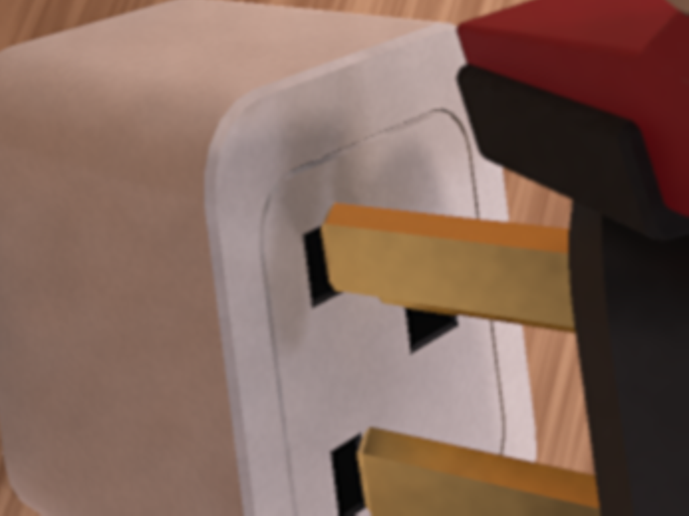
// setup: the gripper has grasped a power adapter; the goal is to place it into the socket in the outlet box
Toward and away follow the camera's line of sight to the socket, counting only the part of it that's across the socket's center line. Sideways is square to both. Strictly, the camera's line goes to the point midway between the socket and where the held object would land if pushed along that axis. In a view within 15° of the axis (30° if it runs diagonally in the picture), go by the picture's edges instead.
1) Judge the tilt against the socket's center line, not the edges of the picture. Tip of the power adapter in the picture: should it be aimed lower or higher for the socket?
higher

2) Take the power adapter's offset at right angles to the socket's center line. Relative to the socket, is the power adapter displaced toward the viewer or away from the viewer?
Toward the viewer

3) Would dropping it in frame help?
Yes

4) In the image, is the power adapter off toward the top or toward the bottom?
Top

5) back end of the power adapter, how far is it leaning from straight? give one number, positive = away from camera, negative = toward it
+19°

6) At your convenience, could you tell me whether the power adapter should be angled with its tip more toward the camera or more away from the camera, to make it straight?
Away

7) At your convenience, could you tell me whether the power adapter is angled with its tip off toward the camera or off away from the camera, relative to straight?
Toward
